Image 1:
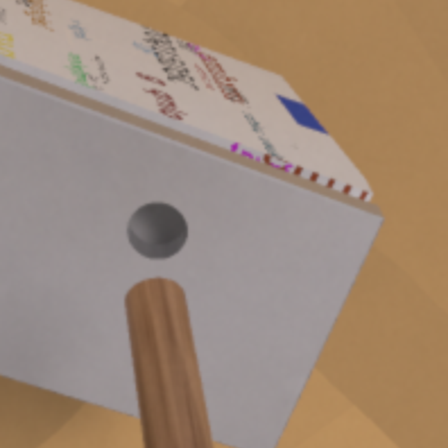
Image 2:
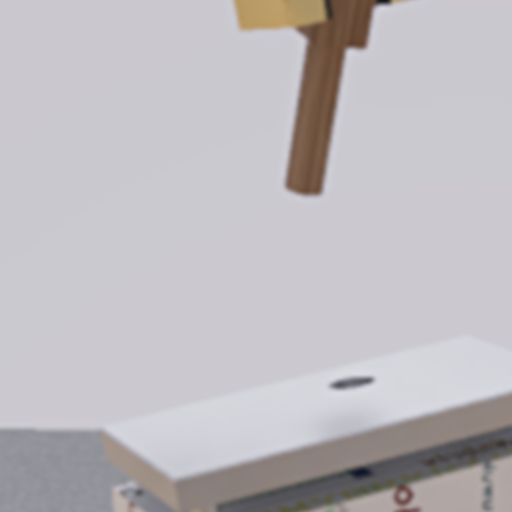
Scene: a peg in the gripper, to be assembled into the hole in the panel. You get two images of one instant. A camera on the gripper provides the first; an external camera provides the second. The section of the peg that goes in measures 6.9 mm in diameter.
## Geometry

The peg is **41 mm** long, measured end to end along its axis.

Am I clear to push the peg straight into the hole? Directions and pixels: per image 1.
No. Swing the peg's rear end 7° left and 20° toward the camera, pivoting on its leading end. Shift the peg 5 mm away from the camera. Then slide it straight in.
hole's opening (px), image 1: (157, 231)
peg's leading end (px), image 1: (155, 300)
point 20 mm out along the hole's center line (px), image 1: (156, 287)
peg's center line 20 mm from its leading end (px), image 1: (177, 439)
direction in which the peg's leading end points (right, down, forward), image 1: [-0.17, -0.74, 0.65]
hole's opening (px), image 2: (352, 382)
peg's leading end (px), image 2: (303, 189)
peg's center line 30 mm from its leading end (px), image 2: (331, 12)
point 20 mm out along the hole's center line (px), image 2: (333, 271)
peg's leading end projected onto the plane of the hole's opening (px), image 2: (335, 380)
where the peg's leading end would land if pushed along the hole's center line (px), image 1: (157, 200)
